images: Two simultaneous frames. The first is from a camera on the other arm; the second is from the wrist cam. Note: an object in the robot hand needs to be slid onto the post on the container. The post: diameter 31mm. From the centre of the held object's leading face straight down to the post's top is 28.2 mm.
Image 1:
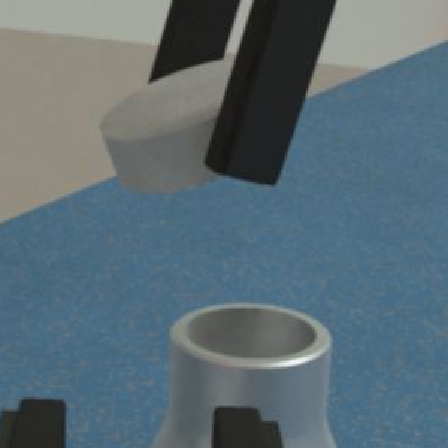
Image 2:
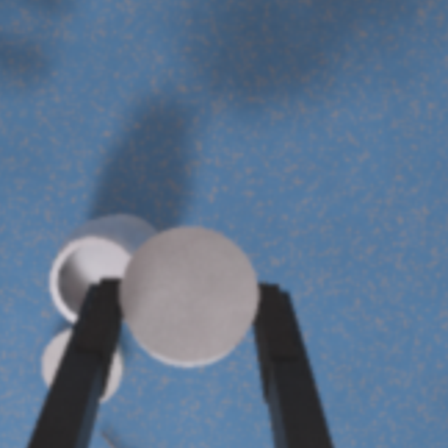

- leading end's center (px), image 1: x=202, y=150
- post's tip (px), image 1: x=250, y=331
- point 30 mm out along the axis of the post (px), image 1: x=256, y=182
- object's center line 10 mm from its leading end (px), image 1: x=187, y=107
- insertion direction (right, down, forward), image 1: [0.01, 0.93, 0.36]
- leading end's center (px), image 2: x=188, y=302
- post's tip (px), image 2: x=94, y=283
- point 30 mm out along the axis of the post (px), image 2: x=78, y=296
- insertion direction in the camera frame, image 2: [0.04, -0.03, 1.00]
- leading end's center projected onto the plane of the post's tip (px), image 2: x=189, y=288
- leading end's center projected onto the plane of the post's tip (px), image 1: x=199, y=276

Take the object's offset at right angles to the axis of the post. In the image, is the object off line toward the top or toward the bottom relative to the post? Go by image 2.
Toward the bottom

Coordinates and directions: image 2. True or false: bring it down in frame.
False

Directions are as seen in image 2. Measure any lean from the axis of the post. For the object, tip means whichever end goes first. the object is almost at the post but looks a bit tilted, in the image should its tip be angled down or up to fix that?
its tip should be angled up.

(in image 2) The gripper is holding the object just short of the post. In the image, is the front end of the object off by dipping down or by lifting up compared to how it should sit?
down

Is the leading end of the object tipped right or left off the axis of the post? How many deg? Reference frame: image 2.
left, 1 deg
